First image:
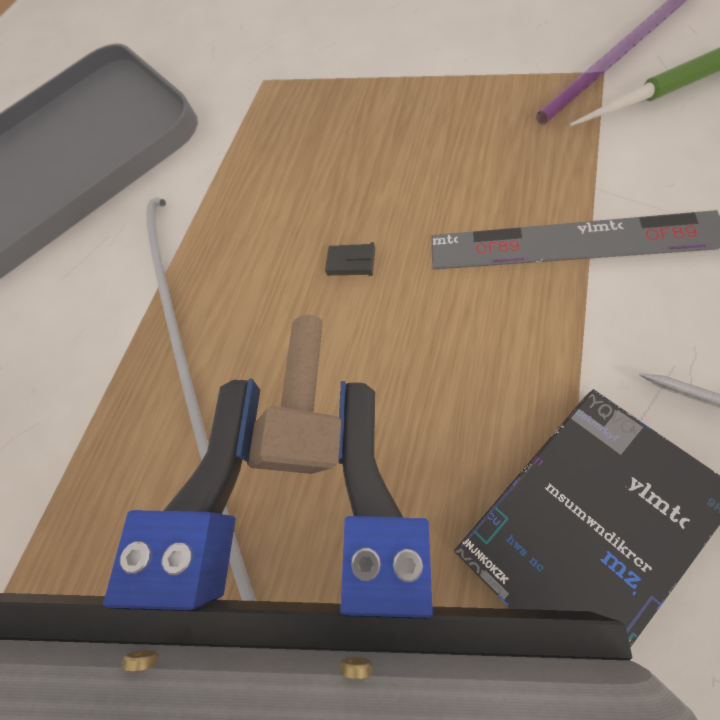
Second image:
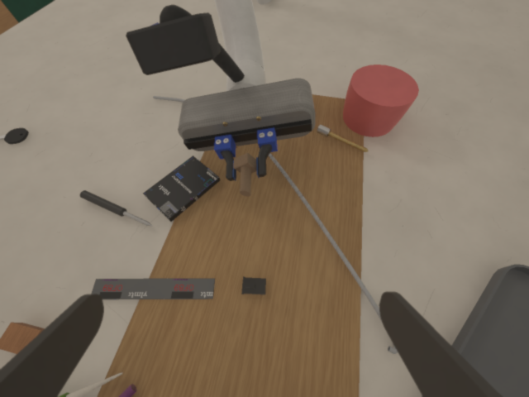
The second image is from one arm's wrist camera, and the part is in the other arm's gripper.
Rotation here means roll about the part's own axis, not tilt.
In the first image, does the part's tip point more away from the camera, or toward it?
Away
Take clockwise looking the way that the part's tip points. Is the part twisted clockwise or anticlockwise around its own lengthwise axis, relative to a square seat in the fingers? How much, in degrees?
Clockwise, 25 degrees
